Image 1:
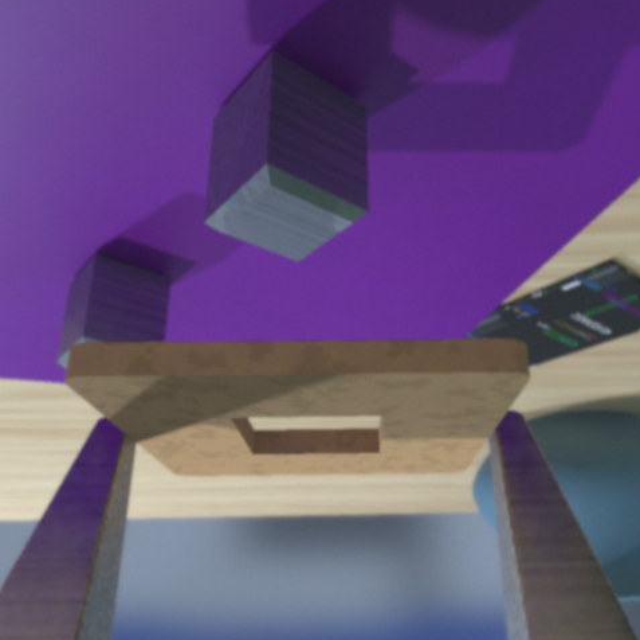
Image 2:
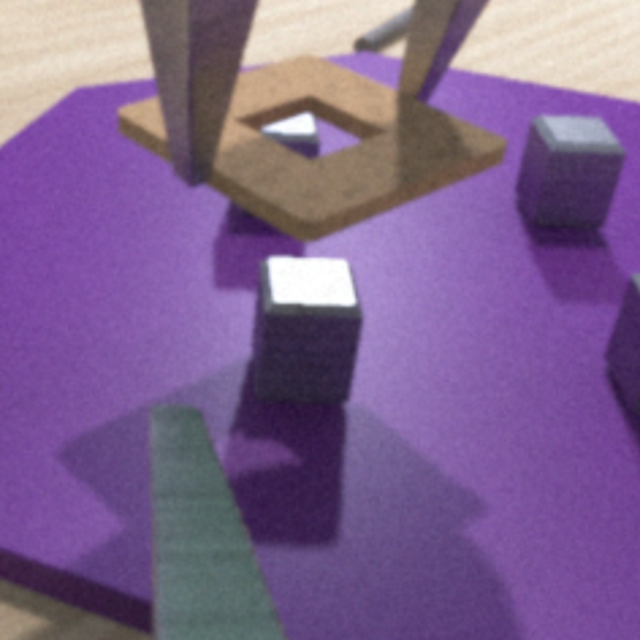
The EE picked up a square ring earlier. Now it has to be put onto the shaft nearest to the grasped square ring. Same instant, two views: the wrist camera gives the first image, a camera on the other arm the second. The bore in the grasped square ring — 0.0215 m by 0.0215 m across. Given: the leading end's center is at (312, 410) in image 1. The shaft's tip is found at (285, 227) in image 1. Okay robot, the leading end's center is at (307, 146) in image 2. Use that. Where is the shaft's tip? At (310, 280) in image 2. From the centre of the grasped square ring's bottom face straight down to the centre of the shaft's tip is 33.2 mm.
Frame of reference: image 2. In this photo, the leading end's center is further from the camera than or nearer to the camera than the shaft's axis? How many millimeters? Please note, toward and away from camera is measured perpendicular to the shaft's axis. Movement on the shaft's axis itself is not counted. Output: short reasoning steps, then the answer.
Image 2: leading end at (307, 146), shaft at (310, 280)
Image 1: leading end at (312, 410), shaft at (285, 227)
Let g be the gap along the axis, d the offset away from image 2's camera, and s the offset to the right in image 2
s ≈ -4.1 mm
In image 2 it looks 26.3 mm out along the axis: 0.85 g + 0.53 d + 0.01 s = 26.3
In image 1 it looks 5.3 mm across the axis (right is positive): -0.66 d - 0.75 s = 5.3
Solving: g = 33.1 mm, d = -3.4 mm
=> Nearer, 3.4 mm
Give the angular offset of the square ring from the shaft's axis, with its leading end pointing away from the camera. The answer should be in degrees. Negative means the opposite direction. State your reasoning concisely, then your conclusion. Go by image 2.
Leading end at (307, 146)
10 mm back along its center line: (313, 98)
If it were straight, that would be at (313, 98)
The difference has a component of 0.0 px nearer to the camera
At about 2.06 px/mm, that's 0.0 / 2.06 = 0.0 mm
Its tail end leans asin(0.0 / 10) = 0° that way
=> 0
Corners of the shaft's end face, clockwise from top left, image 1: (218, 231), (270, 185), (352, 222), (297, 261)
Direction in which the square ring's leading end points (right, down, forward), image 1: [-0.02, -0.93, 0.37]
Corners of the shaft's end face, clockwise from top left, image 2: (269, 258), (344, 261), (354, 303), (275, 300)
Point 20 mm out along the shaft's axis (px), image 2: (321, 199)
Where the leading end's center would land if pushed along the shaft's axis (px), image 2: (290, 286)
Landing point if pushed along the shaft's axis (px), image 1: (315, 229)
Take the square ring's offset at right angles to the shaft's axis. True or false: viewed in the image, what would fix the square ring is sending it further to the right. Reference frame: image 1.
False
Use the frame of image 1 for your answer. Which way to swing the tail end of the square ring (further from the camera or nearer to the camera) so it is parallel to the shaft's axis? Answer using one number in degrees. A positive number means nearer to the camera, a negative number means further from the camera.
0
